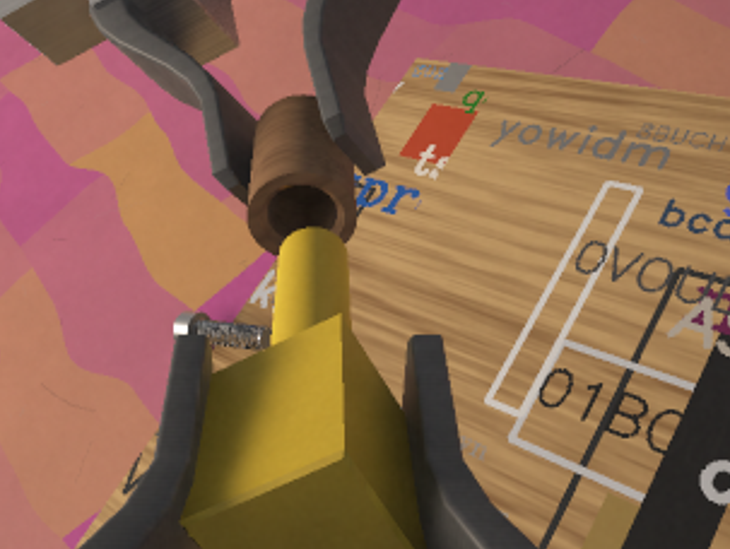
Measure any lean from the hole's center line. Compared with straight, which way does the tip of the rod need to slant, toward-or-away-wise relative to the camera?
Toward the camera

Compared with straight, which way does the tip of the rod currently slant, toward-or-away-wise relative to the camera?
Away from the camera

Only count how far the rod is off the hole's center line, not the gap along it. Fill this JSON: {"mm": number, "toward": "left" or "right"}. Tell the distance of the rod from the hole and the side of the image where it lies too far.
{"mm": 1.7, "toward": "right"}

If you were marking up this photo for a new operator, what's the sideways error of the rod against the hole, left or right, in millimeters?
Right, 1.7 mm
